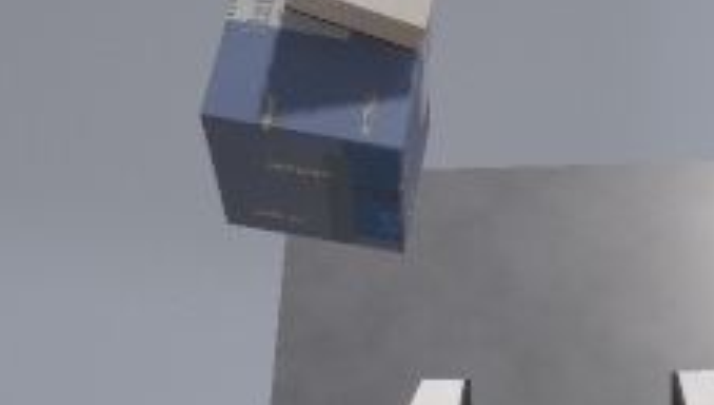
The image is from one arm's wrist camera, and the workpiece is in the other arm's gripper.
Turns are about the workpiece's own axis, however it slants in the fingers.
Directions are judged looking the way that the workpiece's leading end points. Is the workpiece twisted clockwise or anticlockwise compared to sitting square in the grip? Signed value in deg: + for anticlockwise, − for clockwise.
-15
